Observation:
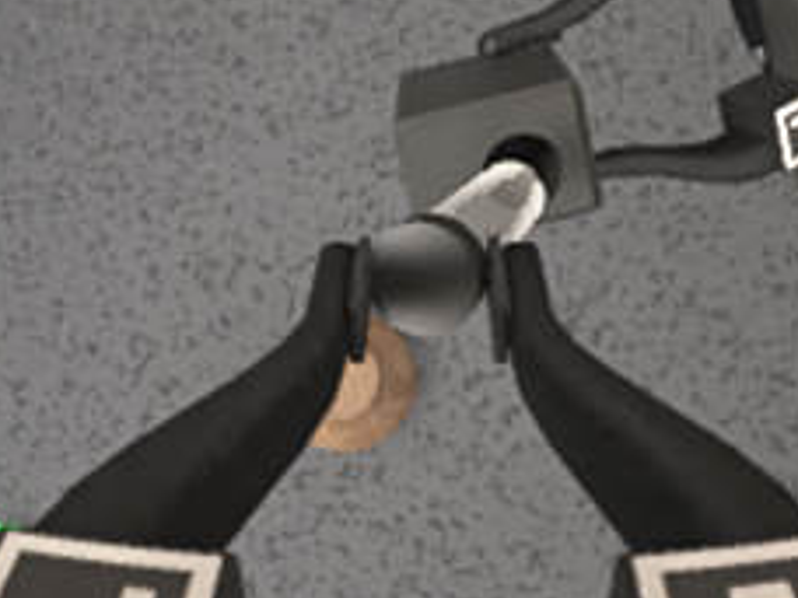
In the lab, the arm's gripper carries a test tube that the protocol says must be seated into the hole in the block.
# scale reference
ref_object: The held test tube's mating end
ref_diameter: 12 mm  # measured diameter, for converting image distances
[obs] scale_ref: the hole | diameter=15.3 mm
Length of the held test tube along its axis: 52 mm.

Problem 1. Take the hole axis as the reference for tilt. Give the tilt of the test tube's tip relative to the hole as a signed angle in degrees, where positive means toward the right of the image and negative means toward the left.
+14°
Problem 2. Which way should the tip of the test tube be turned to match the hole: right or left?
Left
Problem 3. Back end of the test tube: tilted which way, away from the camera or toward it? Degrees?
Toward the camera, 13°
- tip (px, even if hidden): (510, 195)
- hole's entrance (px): (523, 172)
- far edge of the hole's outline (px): (533, 209)
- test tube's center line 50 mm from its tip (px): (425, 276)
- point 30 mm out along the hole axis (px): (542, 234)
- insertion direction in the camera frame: [0.06, -0.23, 0.97]
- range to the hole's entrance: 17.0 cm
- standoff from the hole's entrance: 11.8 mm
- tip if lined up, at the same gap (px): (530, 194)
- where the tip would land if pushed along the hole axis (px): (505, 173)
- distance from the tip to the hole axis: 3.4 mm
